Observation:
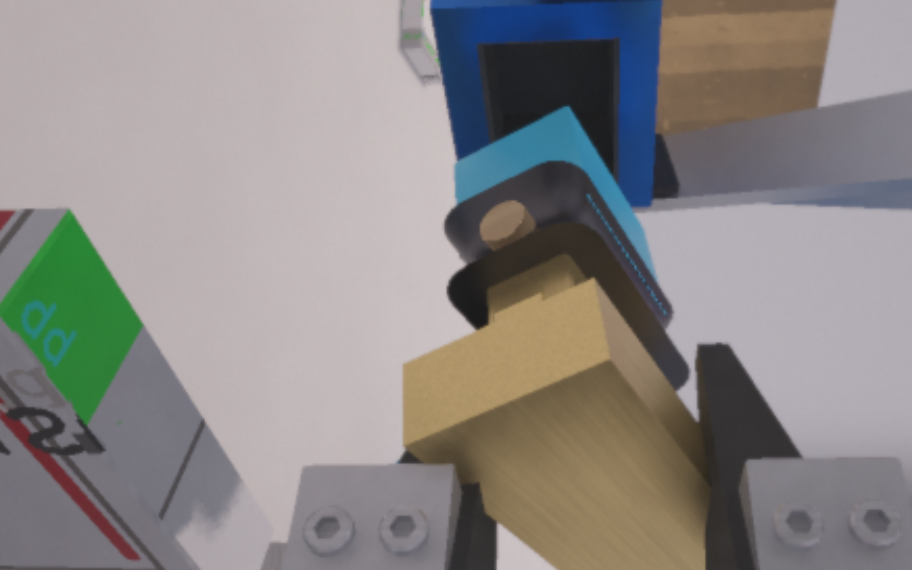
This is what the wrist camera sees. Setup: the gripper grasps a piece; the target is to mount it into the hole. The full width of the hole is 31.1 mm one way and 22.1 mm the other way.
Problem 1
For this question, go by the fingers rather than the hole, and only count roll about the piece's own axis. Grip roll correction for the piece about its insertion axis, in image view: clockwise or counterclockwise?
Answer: clockwise

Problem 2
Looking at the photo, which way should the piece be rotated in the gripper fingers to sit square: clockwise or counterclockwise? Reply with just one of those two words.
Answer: clockwise

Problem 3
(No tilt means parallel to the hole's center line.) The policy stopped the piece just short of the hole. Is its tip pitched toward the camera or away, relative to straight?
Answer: Its tip is pitched away from the camera.

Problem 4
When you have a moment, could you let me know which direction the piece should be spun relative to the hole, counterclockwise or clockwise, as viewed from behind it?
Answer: Clockwise

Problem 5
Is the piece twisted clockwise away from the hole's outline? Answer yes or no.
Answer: No

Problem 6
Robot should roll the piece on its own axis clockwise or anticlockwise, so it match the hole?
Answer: clockwise

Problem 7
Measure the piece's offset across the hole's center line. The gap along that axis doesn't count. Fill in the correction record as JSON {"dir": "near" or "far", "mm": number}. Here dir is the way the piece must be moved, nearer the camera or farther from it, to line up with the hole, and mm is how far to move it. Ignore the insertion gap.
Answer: {"dir": "near", "mm": 5.1}

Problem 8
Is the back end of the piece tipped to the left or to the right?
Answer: right
